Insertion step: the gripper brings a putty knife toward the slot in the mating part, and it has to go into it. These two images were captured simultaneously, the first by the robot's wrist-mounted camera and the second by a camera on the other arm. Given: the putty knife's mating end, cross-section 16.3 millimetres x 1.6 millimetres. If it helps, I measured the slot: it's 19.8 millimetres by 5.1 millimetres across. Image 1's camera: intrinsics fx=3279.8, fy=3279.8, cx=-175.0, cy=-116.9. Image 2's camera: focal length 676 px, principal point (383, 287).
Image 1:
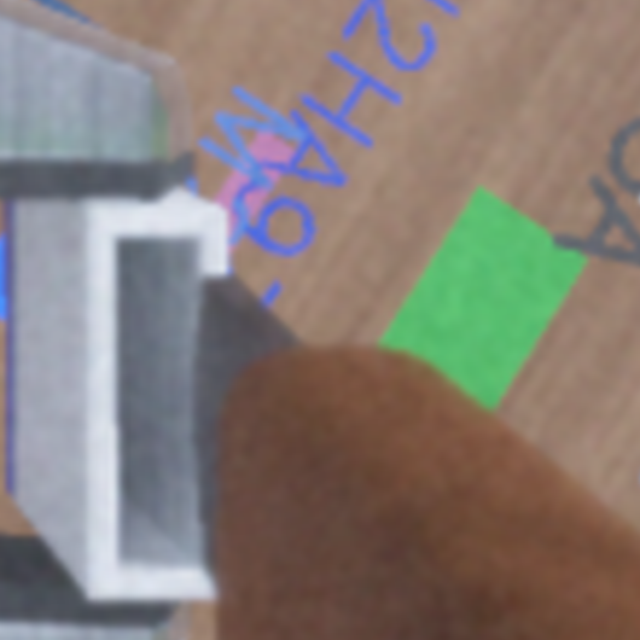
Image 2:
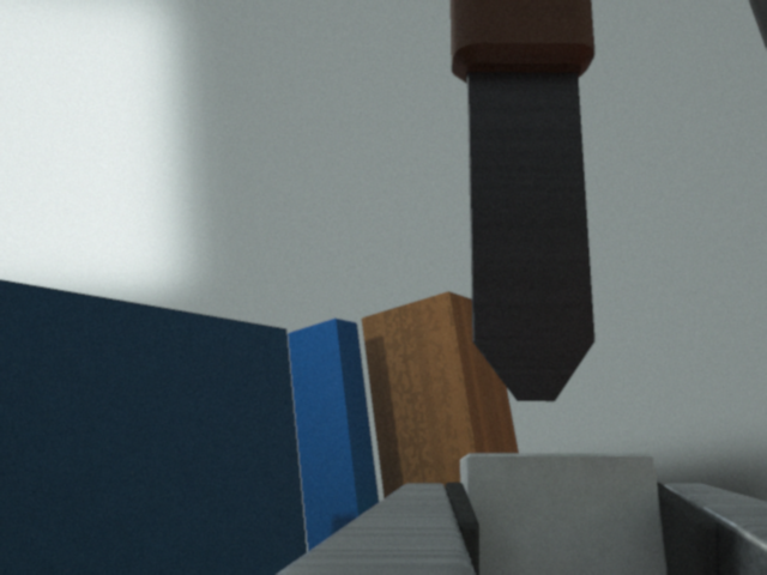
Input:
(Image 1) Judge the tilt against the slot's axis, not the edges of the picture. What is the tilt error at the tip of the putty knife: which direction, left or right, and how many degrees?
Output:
Right, 5°
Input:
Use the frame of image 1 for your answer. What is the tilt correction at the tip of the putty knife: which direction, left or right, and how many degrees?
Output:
Left, 5°
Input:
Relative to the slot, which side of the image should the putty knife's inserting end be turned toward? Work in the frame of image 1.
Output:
Left
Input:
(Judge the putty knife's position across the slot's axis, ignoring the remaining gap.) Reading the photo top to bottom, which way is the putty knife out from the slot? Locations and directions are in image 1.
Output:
Toward the top
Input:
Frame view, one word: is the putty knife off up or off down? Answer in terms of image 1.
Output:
up
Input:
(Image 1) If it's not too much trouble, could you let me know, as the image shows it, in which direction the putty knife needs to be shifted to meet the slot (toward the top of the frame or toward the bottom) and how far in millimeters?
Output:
Toward the bottom of the frame, 1 mm
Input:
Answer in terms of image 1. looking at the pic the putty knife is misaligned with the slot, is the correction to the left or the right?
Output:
to the left
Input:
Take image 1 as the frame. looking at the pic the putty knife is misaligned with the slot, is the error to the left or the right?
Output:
to the right
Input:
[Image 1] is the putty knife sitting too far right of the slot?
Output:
yes
